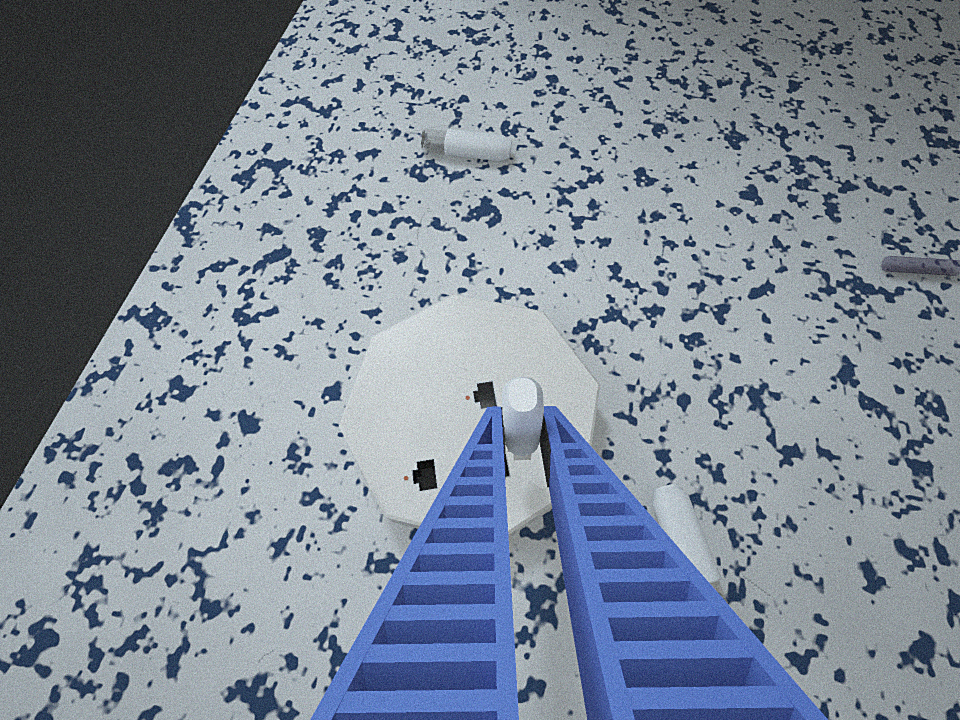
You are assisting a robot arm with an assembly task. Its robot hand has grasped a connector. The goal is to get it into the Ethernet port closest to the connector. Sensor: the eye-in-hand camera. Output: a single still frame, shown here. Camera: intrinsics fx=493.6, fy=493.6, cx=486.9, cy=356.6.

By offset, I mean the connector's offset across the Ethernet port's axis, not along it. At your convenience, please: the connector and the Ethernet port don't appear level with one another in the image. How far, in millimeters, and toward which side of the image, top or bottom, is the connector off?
Toward the top, 2 mm
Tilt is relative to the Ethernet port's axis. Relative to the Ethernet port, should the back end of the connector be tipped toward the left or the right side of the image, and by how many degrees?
Toward the right side, 3 degrees
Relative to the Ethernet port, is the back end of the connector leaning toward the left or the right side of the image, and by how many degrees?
Toward the left side, 3 degrees
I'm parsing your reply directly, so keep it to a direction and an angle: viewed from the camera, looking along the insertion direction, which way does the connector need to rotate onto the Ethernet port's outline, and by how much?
counterclockwise 9°
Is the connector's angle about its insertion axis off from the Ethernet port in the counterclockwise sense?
No.
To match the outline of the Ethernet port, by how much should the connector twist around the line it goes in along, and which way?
Anticlockwise, 9°.
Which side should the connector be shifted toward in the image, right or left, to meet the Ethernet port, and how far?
Left, 9 mm
